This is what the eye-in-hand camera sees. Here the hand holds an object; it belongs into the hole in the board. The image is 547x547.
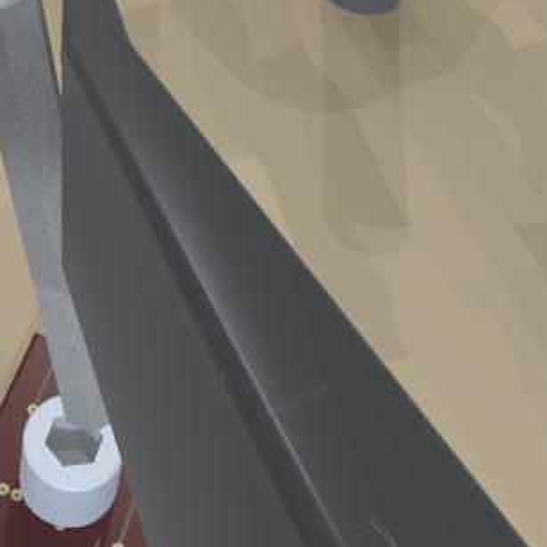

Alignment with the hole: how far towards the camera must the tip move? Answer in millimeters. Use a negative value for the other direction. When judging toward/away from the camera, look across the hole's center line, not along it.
-3.1
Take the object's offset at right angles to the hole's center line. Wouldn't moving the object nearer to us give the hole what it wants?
No
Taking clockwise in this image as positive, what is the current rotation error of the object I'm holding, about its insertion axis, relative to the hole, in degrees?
-21°
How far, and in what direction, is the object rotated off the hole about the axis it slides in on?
21 degrees counterclockwise
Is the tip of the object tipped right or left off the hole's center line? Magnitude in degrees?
13 degrees right
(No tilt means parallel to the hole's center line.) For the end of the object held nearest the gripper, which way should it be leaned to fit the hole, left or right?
right
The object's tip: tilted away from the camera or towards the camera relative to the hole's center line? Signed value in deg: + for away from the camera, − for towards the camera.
-1
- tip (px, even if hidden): (93, 407)
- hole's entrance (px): (74, 439)
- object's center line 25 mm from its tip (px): (67, 288)
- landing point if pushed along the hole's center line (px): (84, 462)
